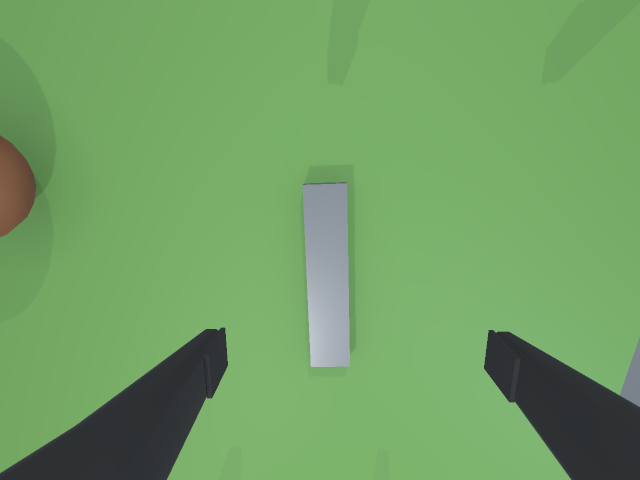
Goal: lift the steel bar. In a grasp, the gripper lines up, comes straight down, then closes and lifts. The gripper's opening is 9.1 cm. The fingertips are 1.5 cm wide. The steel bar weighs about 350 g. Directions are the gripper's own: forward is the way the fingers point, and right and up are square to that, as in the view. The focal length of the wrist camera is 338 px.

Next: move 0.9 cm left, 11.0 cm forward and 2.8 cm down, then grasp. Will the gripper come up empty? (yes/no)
no

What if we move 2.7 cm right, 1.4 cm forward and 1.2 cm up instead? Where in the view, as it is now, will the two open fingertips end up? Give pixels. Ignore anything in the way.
(305, 300) and (544, 301)

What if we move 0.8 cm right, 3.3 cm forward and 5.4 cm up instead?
(259, 186) and (482, 185)
